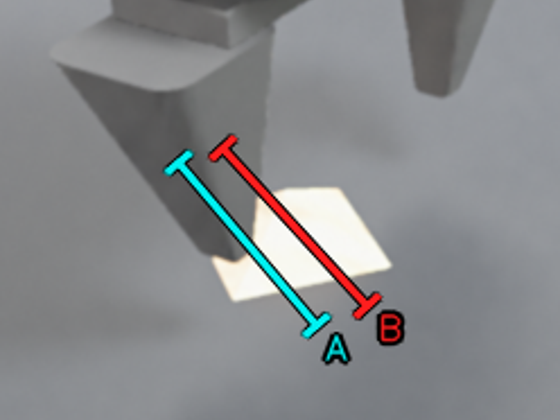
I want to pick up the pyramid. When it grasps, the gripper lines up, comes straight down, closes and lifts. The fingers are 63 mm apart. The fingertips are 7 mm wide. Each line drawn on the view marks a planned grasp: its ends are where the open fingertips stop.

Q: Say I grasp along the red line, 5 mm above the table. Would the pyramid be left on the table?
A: Yes.
